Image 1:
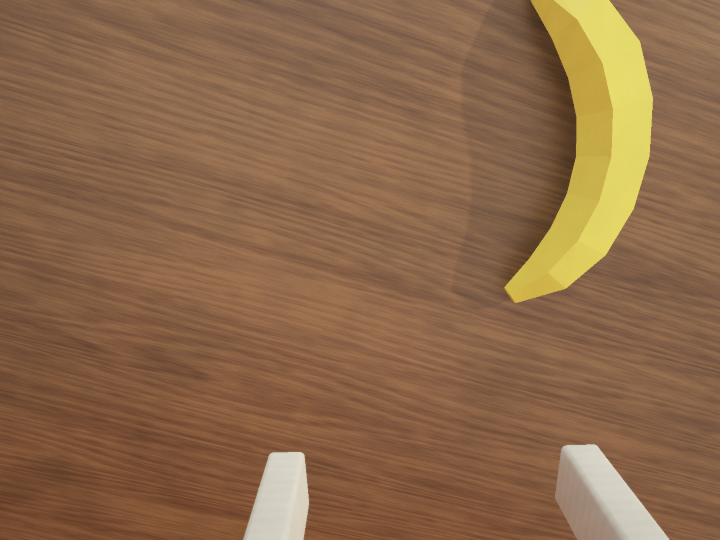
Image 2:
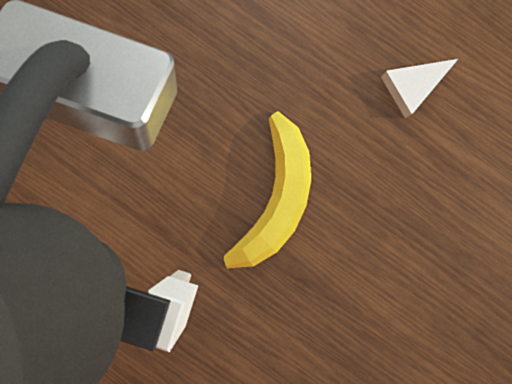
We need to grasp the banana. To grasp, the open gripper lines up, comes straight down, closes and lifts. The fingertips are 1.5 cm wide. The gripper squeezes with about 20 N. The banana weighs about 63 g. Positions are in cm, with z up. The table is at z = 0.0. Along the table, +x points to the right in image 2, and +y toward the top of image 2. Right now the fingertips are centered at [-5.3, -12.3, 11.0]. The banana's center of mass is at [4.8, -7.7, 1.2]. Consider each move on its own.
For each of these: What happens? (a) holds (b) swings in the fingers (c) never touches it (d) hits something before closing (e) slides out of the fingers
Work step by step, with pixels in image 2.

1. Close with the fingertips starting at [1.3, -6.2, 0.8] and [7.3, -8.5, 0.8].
Open fingertips: [237, 180] and [308, 207]
Their height above the table: 0.8 cm
Way in: clear.
The fingers overlap it by 1.8 cm from their tips.
Width at the pads: 3.1 cm
Once gripped, the pads press on it about 5° from head-on.
Weight: about 63 g
Center of mass: [279, 197], 0.8 cm horizontally from the middle of where it's gripped
The pads can hold that.
Answer: a

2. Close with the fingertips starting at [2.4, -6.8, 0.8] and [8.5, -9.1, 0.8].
Open fingertips: [250, 187] and [322, 214]
Their height above the table: 0.8 cm
Way in: clear.
The fingers overlap it by 1.8 cm from their tips.
Width at the pads: 3.0 cm
Once gripped, the pads press on it about 5° from head-on.
Weight: about 63 g
Center of mass: [279, 197], 0.8 cm horizontally from the middle of where it's gripped
The pads can hold that.
Answer: a

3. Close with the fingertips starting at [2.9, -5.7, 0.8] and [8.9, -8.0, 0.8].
Open fingertips: [256, 175] and [327, 201]
Their height above the table: 0.8 cm
Way in: clear.
The fingers overlap it by 1.8 cm from their tips.
Width at the pads: 3.2 cm
Once gripped, the pads press on it head-on.
Weight: about 63 g
Center of mass: [279, 197], 1.3 cm horizontally from the middle of where it's gripped
The pads can hold that.
Answer: a
